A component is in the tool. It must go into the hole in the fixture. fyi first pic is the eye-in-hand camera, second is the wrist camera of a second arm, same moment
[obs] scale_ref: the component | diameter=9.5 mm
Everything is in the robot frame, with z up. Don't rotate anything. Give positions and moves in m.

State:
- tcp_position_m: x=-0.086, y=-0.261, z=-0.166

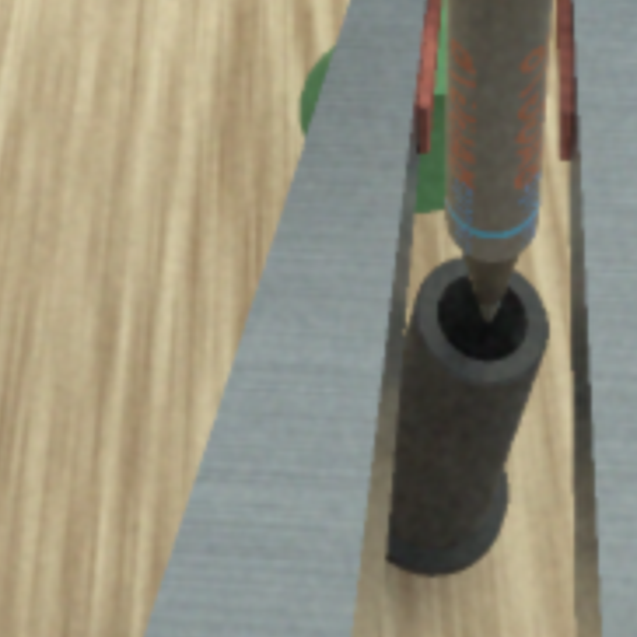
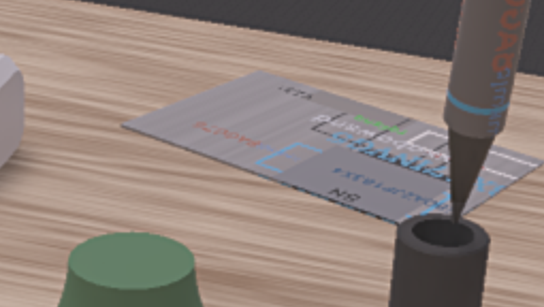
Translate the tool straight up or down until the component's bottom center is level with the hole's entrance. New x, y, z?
x=-0.086, y=-0.261, z=-0.168
